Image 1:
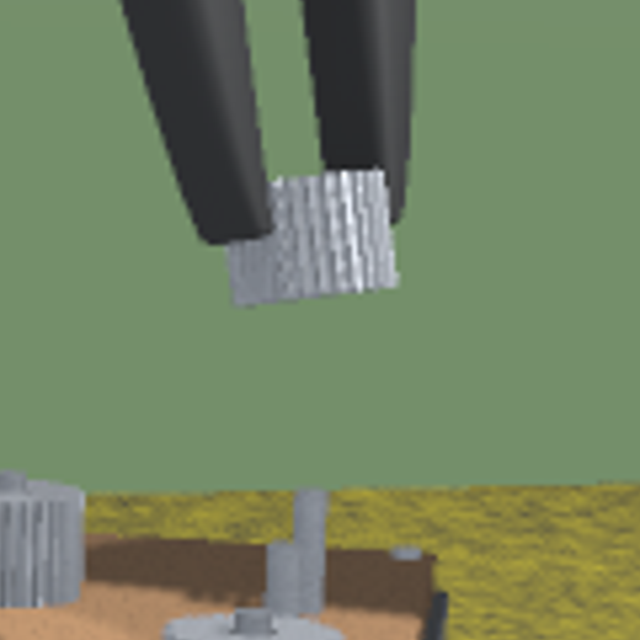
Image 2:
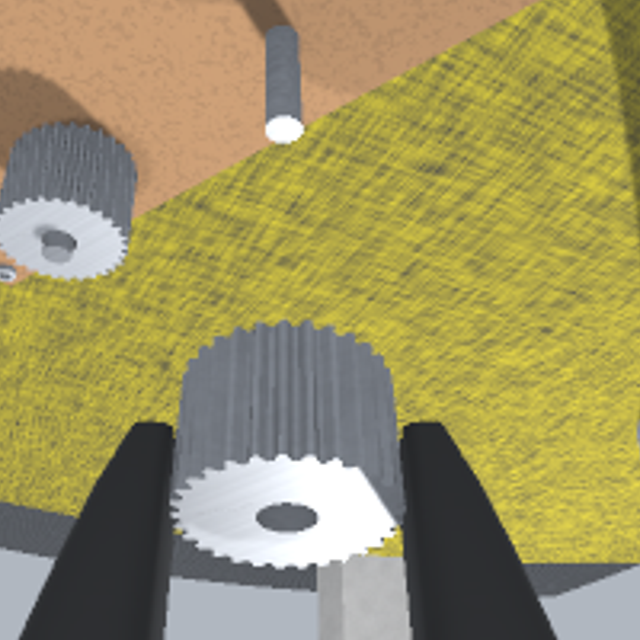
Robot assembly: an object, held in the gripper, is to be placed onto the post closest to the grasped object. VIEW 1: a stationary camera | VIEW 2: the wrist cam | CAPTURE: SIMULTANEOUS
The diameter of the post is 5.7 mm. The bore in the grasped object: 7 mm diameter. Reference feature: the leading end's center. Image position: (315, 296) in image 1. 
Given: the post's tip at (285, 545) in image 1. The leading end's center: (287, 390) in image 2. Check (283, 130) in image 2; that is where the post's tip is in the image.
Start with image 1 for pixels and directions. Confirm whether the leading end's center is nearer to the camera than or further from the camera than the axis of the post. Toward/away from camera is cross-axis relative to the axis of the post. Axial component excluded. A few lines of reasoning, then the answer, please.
Image 1: leading end at (315, 296), post at (285, 545)
Image 2: leading end at (287, 390), post at (283, 130)
Let g be the gap along the axis, d the offset away from image 1's camera, and s the offset to the right in image 1
s ≈ 3.2 mm
In image 1 it looks 39.6 mm out along the axis: 0.98 g + 0.18 d = 39.6
In image 2 it looks -0.2 mm across the axis (right is positive): 0.75 d + 0.66 s = -0.2
Solving: g = 41.0 mm, d = -3.1 mm
Final answer: nearer

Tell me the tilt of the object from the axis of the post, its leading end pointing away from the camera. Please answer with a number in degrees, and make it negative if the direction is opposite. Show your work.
If it were straight, the object would be seen about 83° from end-on
It's seen about 91° from end-on
Its tail end leans 91 - 83 = 8° further from the camera, so its leading end points nearer to the camera
Final answer: -8

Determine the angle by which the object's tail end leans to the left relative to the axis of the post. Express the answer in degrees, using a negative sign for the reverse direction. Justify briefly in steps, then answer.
Leading end at (315, 296)
10 mm back along its center line: (307, 234)
If it were straight, that would be at (318, 234)
The difference has a component of 10.8 px to the left
At about 6.29 px/mm, that's 10.8 / 6.29 = 1.7 mm
Its tail end leans asin(1.7 / 10) = 10° that way, so its leading end points to the right
Final answer: 10
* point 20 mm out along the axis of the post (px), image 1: (290, 422)
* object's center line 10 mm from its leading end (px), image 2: (287, 455)
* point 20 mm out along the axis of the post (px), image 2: (285, 236)
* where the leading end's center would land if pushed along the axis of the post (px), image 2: (283, 149)
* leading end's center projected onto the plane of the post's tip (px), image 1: (304, 549)

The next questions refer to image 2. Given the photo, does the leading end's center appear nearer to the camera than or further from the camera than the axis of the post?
further
